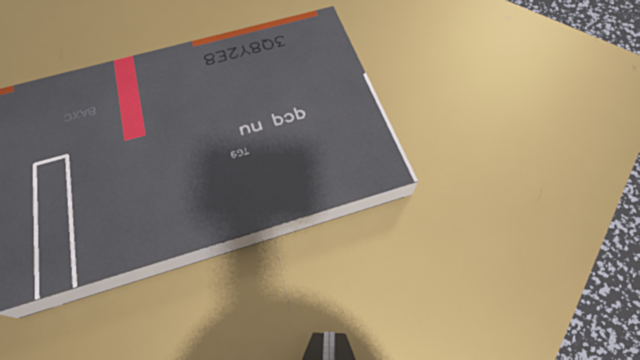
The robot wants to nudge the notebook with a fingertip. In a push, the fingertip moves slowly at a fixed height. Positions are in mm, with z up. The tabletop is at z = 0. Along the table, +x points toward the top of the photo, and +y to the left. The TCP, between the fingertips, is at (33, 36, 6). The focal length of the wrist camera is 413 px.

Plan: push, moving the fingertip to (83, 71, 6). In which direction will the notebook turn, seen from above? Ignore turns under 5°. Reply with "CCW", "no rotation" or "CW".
no rotation
